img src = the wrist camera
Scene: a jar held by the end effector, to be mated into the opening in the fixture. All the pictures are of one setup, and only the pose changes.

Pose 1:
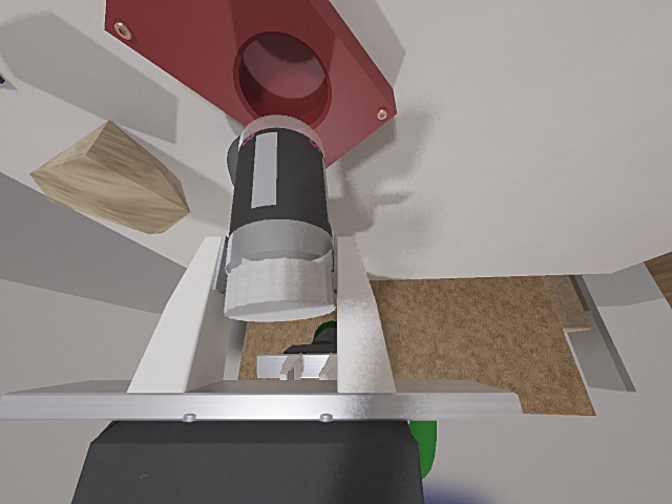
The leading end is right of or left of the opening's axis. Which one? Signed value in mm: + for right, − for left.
3.6

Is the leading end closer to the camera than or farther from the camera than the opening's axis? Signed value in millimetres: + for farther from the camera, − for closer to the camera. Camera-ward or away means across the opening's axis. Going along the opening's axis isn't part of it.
9.4

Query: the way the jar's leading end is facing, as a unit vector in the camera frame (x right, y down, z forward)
[-0.09, -0.91, 0.41]

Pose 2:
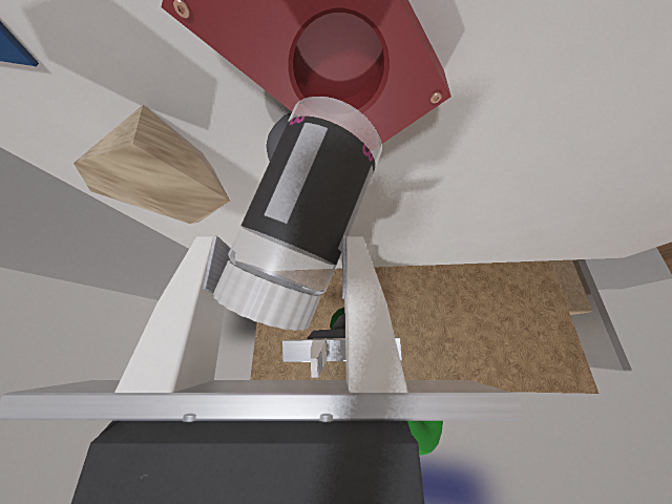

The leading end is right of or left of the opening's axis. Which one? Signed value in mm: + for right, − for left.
0.0

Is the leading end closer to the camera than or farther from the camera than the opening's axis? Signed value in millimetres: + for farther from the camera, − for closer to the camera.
0.0

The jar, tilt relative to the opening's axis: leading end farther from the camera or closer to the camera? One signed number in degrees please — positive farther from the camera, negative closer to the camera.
-15

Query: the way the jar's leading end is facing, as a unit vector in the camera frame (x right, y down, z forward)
[0.37, -0.92, 0.10]

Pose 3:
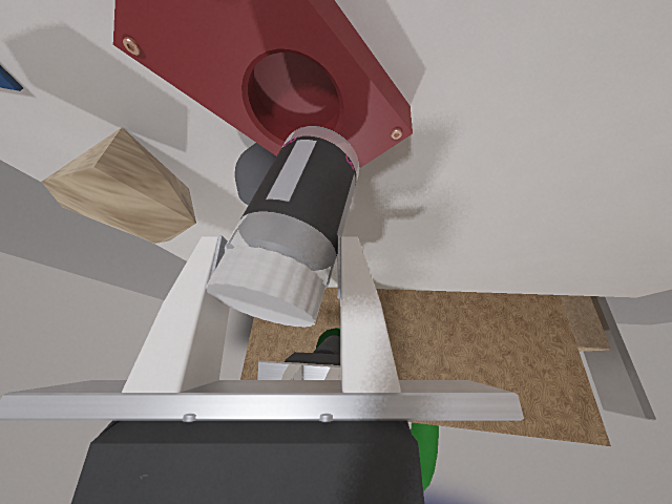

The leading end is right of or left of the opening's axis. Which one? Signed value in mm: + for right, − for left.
16.7

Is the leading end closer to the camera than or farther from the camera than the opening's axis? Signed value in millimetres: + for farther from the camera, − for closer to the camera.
11.4

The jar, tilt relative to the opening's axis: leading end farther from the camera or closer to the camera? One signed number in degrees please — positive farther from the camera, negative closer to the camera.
4

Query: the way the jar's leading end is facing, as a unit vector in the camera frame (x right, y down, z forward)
[0.23, -0.83, 0.51]

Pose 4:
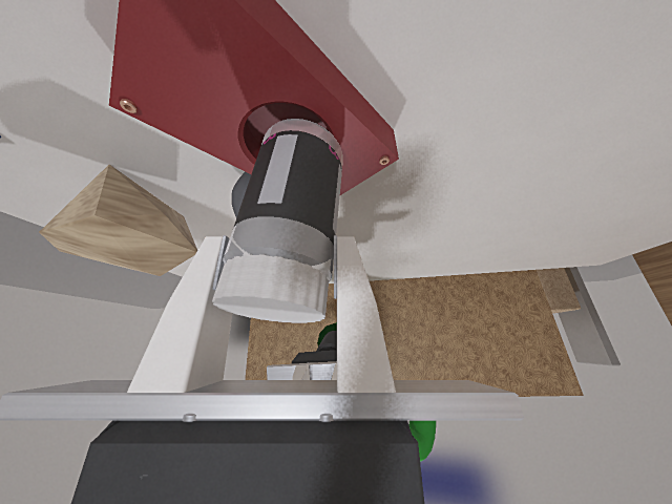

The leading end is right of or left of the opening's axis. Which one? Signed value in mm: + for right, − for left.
7.2

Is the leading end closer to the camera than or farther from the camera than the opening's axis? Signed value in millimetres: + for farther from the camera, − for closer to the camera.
-1.4

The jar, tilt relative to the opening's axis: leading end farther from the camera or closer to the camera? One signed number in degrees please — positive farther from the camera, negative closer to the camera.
4

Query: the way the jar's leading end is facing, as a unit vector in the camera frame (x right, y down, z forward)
[0.08, -0.89, 0.46]

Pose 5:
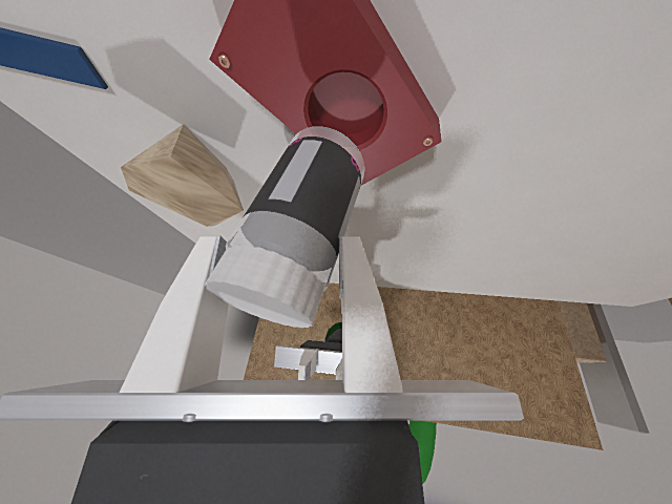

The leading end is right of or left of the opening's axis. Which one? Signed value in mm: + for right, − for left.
-4.8

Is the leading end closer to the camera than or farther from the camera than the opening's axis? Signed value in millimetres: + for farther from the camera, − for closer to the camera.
1.1

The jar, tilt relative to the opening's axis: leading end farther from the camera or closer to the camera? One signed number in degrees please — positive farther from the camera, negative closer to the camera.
4

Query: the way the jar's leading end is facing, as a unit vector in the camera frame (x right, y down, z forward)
[0.27, -0.82, 0.50]
